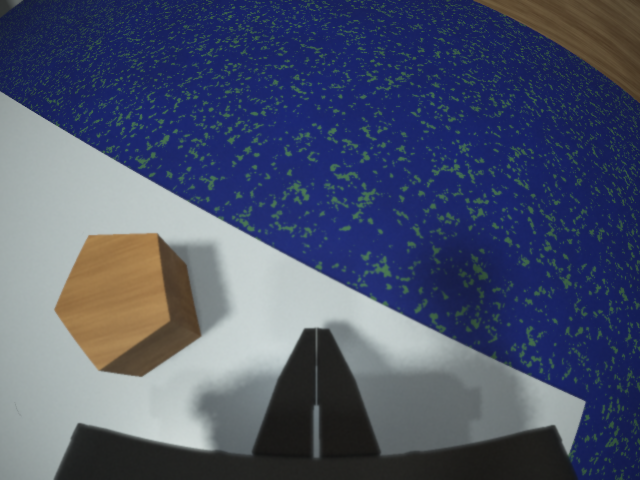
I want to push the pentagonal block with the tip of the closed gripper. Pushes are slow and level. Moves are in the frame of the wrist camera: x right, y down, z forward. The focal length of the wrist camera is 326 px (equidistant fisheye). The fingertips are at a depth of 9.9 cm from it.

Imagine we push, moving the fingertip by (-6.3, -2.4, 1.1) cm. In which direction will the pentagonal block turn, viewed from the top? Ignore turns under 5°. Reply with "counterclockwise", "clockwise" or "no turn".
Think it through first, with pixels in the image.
The push goes from (316, 332) to (146, 252).
In the image, it goes mostly left.
The center of mass is at (129, 303).
The push's line passes above the center of mass.
Pushing left, above the center of mass, turns it counterclockwise.
Answer: counterclockwise

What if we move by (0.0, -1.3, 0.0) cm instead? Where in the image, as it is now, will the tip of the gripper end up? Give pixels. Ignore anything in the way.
(316, 290)

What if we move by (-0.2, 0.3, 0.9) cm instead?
(309, 334)
